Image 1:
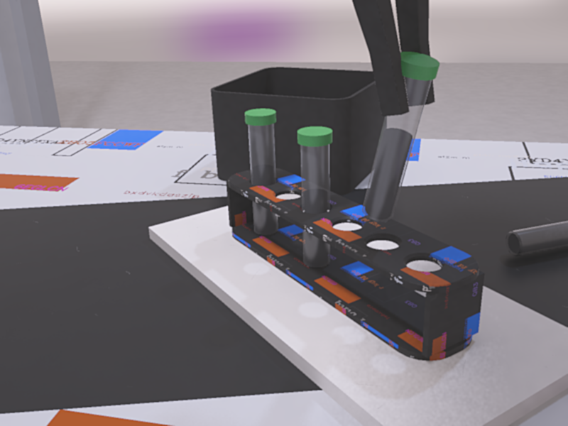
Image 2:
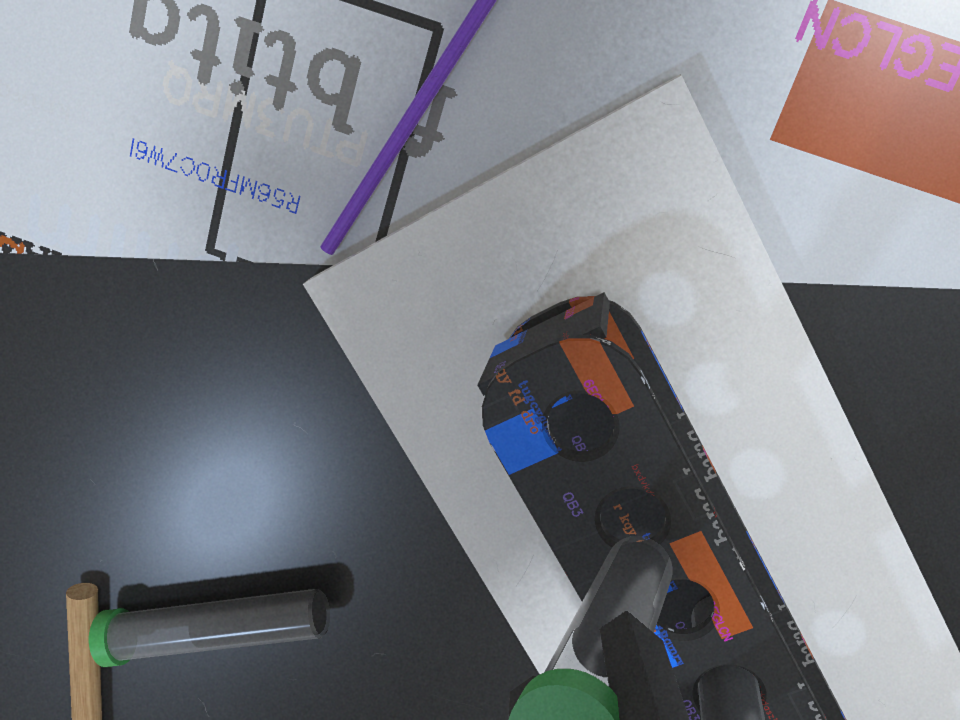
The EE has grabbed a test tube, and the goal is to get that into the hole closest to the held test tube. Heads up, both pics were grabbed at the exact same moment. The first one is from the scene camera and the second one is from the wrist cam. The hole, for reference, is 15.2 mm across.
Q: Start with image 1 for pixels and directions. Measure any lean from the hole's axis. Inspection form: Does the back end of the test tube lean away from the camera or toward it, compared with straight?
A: The back end leans 8° toward the camera.

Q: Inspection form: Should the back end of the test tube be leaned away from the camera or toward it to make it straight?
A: The back end should be leaned 8° away from the camera.

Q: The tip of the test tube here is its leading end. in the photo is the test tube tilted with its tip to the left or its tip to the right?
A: left

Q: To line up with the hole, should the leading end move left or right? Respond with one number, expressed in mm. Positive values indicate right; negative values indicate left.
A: 3.0

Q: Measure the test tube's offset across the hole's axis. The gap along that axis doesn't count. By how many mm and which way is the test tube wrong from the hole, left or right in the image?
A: 3.0 mm left

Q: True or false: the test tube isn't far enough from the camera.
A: False

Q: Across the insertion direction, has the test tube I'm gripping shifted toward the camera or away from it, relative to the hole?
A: It has shifted away from the camera.
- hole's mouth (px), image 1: (382, 241)
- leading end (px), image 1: (377, 214)
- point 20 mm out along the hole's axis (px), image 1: (384, 200)
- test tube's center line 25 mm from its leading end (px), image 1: (389, 166)
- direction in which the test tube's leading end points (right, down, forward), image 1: [-0.14, 0.84, 0.53]
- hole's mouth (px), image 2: (632, 520)
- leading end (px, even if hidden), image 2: (639, 566)
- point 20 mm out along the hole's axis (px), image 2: (632, 566)
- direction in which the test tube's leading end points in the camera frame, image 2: [0.31, -0.14, 0.94]
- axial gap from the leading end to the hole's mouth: 11.4 mm
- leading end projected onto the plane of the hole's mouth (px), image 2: (639, 540)
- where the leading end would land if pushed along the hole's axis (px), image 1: (376, 236)

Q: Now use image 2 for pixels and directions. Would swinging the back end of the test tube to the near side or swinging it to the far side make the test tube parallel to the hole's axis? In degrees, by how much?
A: 11° to the far side
